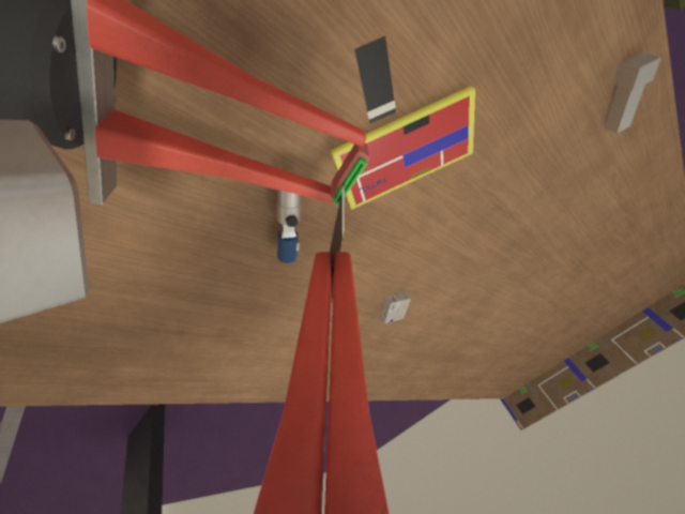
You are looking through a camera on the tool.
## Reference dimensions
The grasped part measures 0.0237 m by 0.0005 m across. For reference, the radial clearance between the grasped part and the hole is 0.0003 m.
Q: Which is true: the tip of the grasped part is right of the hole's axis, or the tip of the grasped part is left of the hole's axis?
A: Left
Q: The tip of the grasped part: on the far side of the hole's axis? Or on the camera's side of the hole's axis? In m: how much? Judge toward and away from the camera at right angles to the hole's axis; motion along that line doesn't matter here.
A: Far side, 0.005 m
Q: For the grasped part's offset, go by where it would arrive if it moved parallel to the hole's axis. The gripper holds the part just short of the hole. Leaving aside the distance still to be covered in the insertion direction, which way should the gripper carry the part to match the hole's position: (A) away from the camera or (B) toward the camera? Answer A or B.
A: B
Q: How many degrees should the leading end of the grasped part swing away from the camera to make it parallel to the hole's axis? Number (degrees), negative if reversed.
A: -5
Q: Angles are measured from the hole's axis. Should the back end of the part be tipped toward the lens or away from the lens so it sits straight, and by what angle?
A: Away from the lens, 5°
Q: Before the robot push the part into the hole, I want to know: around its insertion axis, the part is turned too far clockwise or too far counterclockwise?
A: Too far counterclockwise
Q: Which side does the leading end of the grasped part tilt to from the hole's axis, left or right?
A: Right
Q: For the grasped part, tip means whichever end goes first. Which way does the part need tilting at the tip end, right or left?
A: Left
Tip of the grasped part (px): (344, 205)
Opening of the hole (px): (349, 183)
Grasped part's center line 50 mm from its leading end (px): (332, 266)
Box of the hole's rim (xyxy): [336, 163, 363, 202]
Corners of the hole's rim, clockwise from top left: (361, 163), (363, 164), (338, 202), (336, 201)
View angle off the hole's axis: 28°
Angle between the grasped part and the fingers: 7°
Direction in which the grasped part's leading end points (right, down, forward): [0.09, -0.57, 0.81]
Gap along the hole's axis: 0.013 m
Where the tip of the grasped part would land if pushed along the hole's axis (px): (344, 192)
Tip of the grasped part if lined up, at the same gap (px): (349, 196)
